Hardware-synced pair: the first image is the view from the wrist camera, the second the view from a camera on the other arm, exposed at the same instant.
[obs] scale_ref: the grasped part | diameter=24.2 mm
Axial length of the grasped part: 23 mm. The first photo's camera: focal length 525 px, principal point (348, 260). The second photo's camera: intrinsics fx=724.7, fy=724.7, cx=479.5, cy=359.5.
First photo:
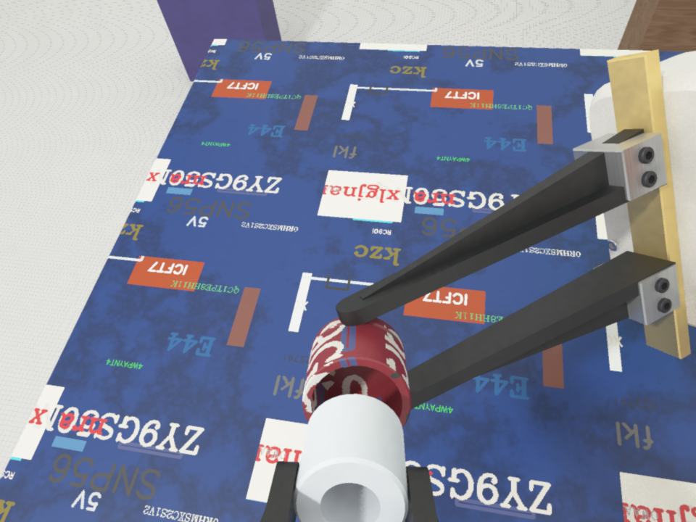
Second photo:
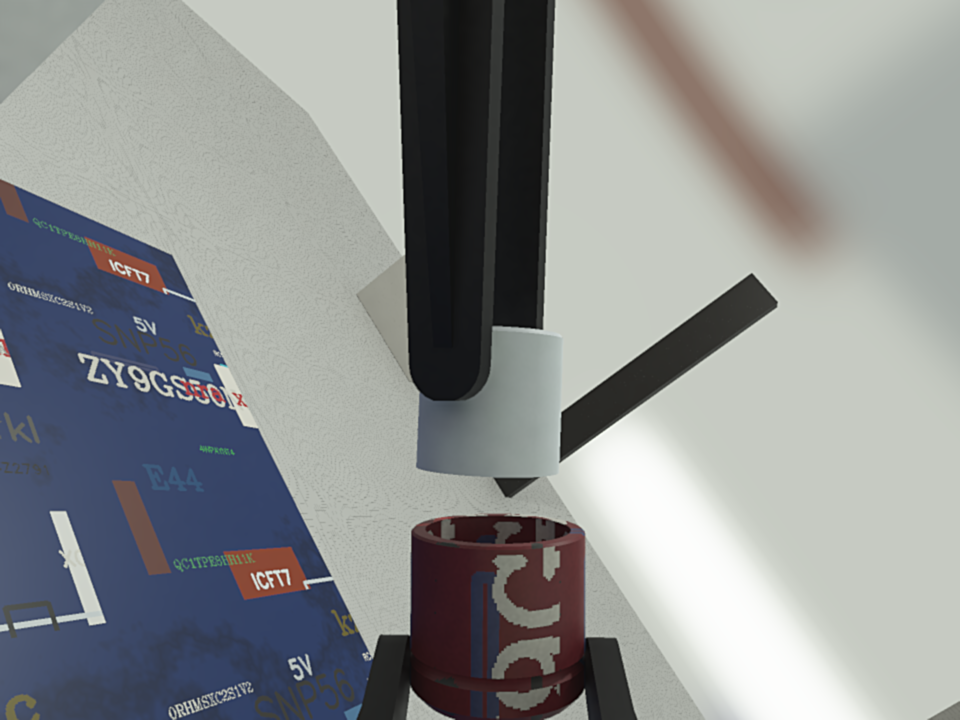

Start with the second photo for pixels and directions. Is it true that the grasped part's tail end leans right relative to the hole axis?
Yes
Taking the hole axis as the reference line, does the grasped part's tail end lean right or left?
Right
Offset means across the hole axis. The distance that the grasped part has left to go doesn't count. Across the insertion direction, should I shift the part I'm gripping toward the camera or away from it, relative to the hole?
I should shift it toward the camera.
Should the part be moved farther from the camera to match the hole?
No
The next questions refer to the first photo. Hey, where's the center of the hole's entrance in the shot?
(356, 405)
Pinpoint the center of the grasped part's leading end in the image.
(354, 435)
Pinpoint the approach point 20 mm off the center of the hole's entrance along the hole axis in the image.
(355, 458)
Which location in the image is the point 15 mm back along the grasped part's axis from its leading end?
(352, 478)
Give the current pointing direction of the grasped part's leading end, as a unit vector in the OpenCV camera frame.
[0.05, -0.33, 0.94]
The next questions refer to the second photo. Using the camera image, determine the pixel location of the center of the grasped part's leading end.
(487, 469)
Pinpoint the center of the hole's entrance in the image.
(497, 528)
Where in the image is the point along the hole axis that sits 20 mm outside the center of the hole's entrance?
(498, 408)
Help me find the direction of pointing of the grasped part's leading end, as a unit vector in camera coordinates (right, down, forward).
[-0.04, 1.00, -0.05]
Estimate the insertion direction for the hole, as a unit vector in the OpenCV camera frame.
[0.00, 1.00, -0.04]
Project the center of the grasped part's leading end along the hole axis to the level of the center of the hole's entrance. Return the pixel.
(487, 527)
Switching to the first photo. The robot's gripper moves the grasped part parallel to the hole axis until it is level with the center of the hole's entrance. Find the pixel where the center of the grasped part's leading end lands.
(355, 411)
